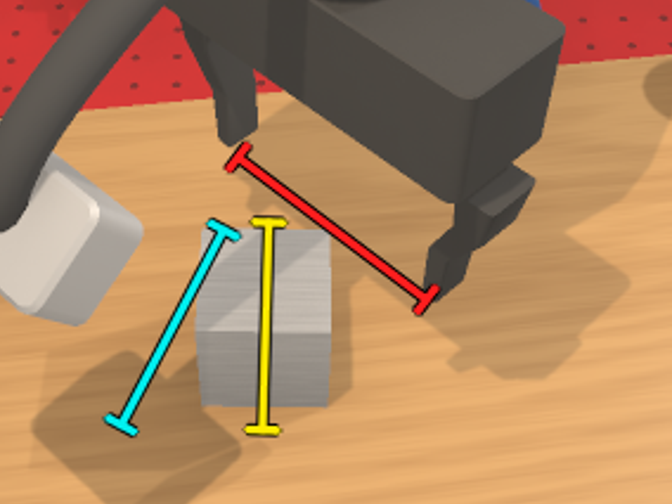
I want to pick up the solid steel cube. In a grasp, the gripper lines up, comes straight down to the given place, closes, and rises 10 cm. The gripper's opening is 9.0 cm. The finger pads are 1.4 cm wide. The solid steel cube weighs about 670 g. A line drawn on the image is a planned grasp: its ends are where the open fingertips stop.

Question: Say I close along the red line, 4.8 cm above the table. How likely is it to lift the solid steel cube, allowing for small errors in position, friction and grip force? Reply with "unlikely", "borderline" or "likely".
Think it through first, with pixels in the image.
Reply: Open fingertips: (238, 157) and (426, 299)
Way in: clear.
Between the pads: nothing. They close 0.4 cm short of it.
Answer: unlikely
